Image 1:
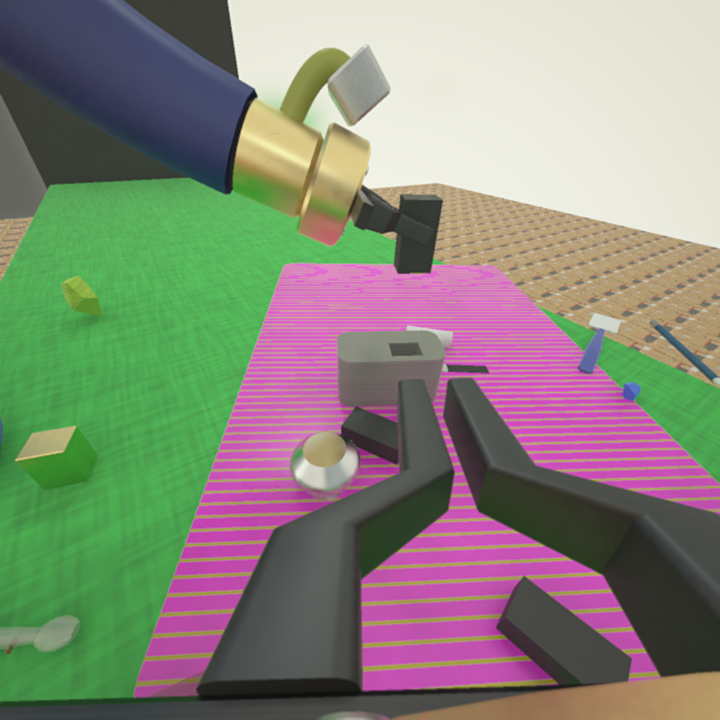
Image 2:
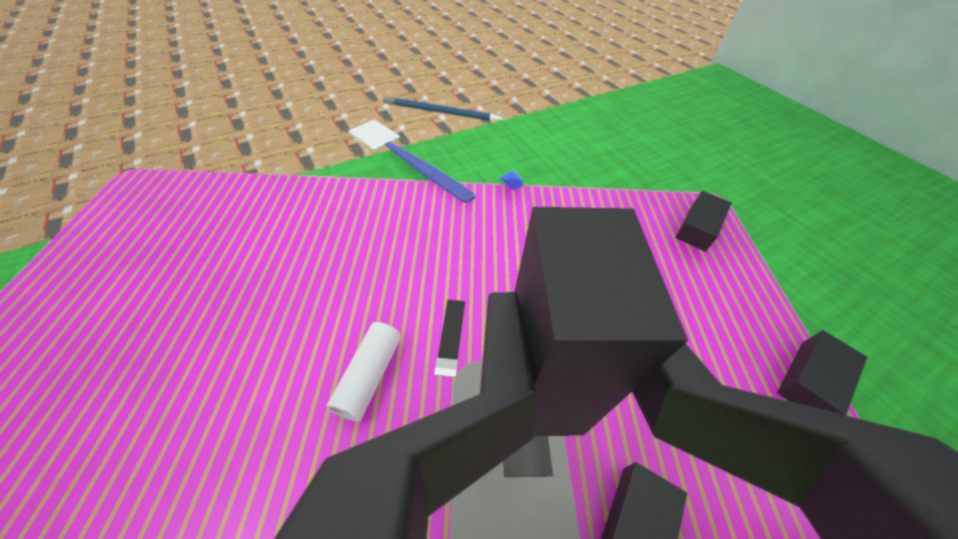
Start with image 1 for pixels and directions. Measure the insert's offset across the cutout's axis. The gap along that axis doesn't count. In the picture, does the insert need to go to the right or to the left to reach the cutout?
It needs to go to the right.

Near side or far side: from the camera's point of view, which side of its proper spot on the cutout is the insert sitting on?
Far side

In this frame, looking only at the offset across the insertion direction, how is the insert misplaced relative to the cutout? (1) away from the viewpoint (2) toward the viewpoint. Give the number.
1

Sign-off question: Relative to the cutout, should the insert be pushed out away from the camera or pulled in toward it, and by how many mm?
In toward the camera, 5 mm
